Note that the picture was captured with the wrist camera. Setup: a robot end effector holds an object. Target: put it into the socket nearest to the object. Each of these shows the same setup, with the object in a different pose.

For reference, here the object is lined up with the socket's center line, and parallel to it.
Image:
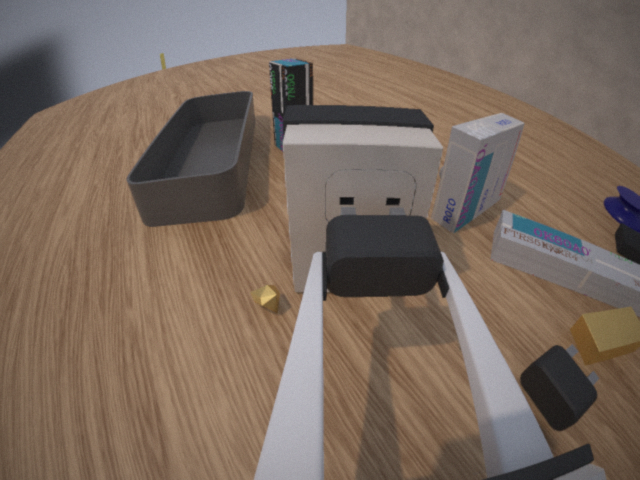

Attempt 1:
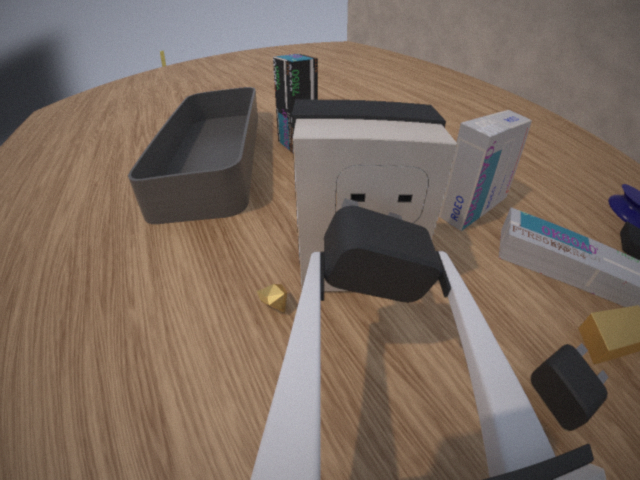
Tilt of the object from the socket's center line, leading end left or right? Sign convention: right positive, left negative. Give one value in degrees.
0

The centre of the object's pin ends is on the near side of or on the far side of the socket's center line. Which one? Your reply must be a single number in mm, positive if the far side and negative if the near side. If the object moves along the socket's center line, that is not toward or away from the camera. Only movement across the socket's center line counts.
+2
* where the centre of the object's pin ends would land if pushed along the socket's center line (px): (370,204)
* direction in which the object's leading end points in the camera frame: [0.00, -0.67, 0.74]

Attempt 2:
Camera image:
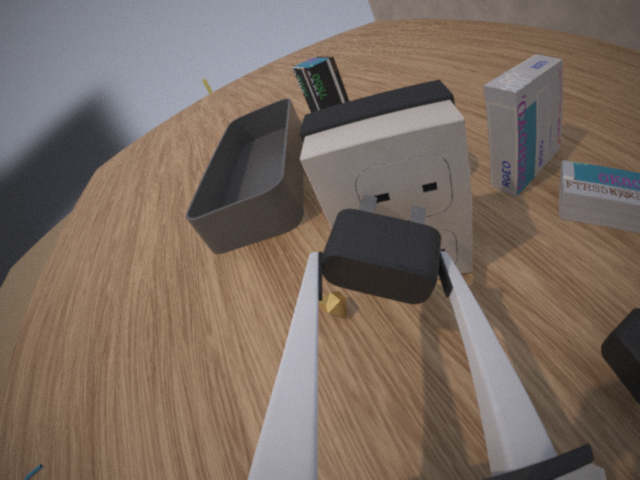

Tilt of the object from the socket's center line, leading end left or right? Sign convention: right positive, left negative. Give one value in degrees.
+16

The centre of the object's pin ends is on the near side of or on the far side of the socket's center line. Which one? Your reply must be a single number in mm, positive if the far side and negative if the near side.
+2
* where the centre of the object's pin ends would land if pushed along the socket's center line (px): (393,198)
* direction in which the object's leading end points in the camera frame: [0.30, -0.76, 0.58]

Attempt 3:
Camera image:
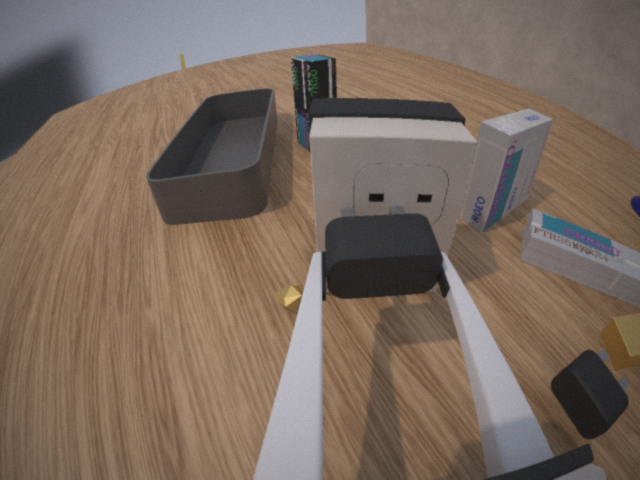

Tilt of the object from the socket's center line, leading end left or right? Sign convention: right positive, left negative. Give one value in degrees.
-3

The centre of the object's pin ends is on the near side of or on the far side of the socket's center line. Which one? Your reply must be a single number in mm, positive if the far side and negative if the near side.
+3
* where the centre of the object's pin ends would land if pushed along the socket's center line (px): (371,208)
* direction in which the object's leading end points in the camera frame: [0.00, -0.66, 0.75]

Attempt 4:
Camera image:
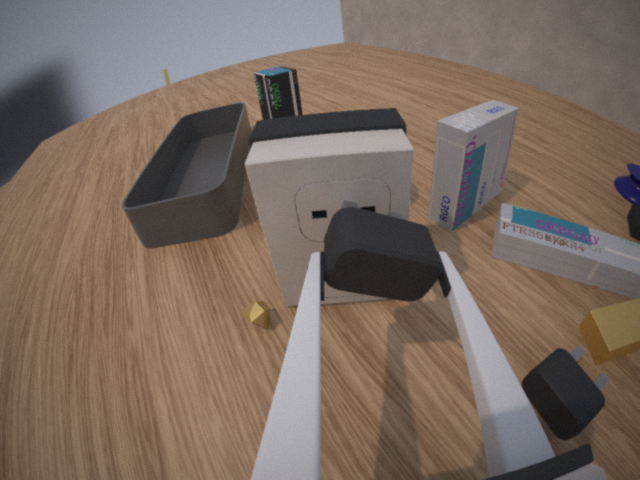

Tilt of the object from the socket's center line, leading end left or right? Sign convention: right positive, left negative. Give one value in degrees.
0
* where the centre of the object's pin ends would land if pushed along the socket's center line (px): (371,210)
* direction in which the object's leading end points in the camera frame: [0.00, -0.66, 0.75]

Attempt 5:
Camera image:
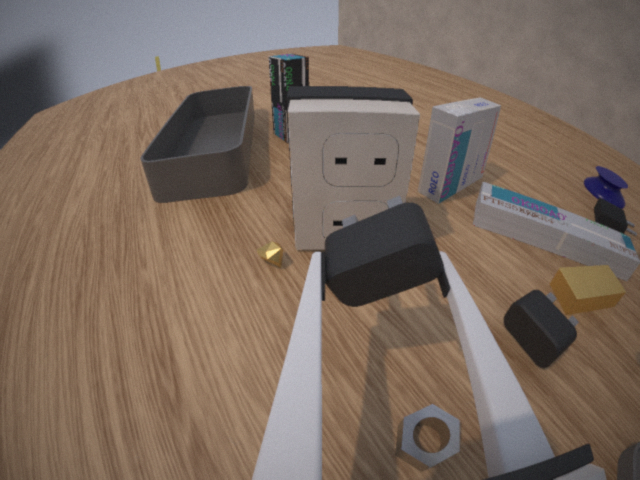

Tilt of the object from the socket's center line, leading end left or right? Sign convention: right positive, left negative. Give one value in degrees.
+1

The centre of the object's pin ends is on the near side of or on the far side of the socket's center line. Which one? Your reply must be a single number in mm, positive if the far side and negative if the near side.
+2
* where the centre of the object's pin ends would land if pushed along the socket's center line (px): (360,165)
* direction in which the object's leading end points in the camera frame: [0.00, -0.66, 0.75]

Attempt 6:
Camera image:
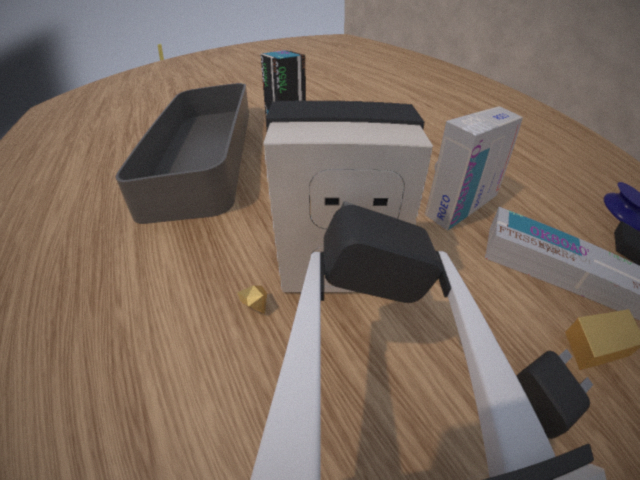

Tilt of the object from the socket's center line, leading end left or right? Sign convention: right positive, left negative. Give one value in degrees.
-2

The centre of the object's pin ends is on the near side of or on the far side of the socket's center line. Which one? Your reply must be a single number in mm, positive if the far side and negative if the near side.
+6
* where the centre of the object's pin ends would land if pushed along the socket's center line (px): (369,209)
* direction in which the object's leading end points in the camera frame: [-0.02, -0.62, 0.79]
